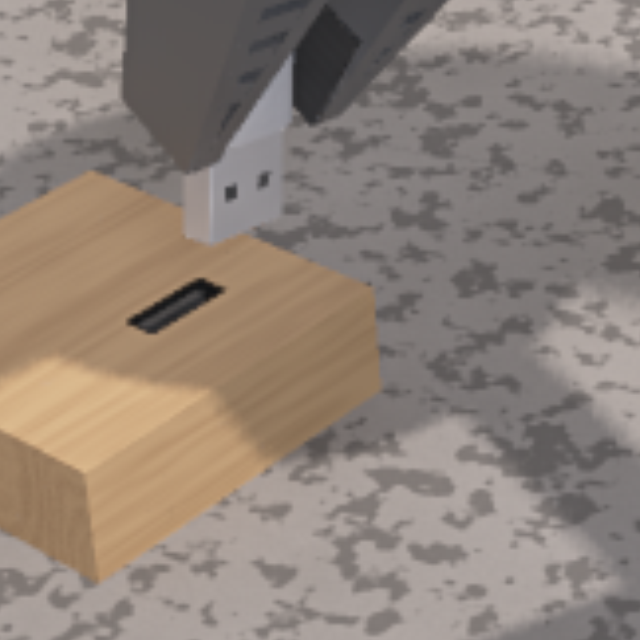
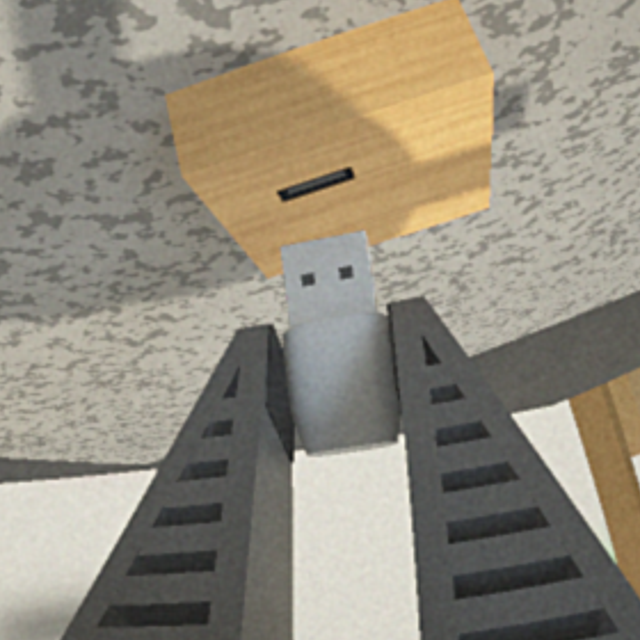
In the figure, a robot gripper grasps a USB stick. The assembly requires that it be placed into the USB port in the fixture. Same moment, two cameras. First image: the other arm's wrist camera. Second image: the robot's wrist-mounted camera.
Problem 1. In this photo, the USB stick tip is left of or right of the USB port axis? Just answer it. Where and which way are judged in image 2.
left

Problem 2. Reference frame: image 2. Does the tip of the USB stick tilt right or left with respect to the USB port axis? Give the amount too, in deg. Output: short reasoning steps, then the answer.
Tip at (324, 242)
20 mm back along its center line: (343, 382)
If it were straight, that would be at (363, 378)
The difference has a component of 19.9 px left
At about 7.57 px/mm, that's 19.9 / 7.57 = 2.6 mm
Its back end leans asin(2.6 / 20) = 7° that way, so its tip points right
Answer: 7° right

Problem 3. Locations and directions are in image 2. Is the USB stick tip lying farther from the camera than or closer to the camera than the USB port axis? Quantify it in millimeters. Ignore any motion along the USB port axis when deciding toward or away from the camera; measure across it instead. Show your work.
Image 2: tip at (324, 242), USB port at (316, 184)
Image 1: tip at (232, 226), USB port at (176, 305)
Let g be the gap along the axis, d the offset away from image 2's camera, and s the offset to the right in image 2
s ≈ -1.3 mm
In image 2 it looks 8.1 mm out along the axis: 0.9 g + 0.44 d = 8.1
In image 1 it looks 7.5 mm across the axis (right is positive): -0.6 d - 0.8 s = 7.5
Solving: g = 14.3 mm, d = -10.8 mm
Answer: 10.8 mm closer
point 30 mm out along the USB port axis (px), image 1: (152, 81)
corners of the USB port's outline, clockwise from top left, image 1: (122, 321), (198, 276), (228, 289), (152, 335)
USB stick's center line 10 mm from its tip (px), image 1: (234, 146)
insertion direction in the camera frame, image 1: [0.05, 0.92, 0.38]
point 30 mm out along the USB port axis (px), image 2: (368, 362)
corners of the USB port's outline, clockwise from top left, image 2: (275, 190), (351, 165), (356, 179), (282, 203)
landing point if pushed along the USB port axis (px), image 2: (299, 156)
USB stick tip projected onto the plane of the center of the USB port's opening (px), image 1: (243, 332)
